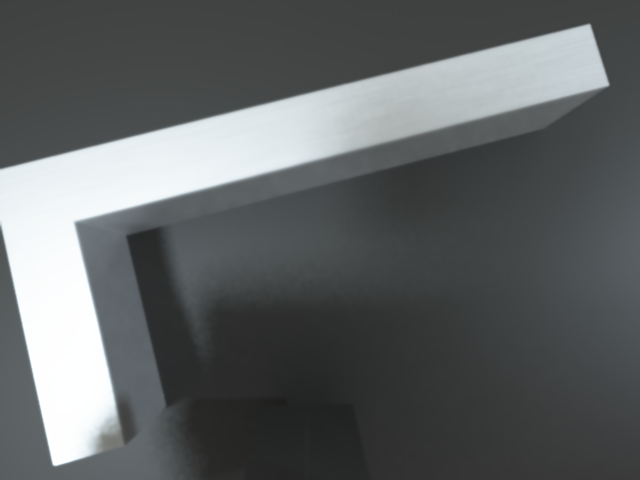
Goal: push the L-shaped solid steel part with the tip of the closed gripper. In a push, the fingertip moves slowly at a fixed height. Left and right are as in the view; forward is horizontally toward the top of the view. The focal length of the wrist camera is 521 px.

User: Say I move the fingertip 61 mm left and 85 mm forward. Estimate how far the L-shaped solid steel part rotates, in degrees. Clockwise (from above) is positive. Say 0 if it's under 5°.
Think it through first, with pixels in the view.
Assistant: The push goes from (306, 432) to (61, 83).
In the view, it goes mostly up.
The center of mass is at (253, 194).
The push's line passes left of the center of mass.
Pushing up, left of the center of mass, turns it clockwise.
Answer: 31
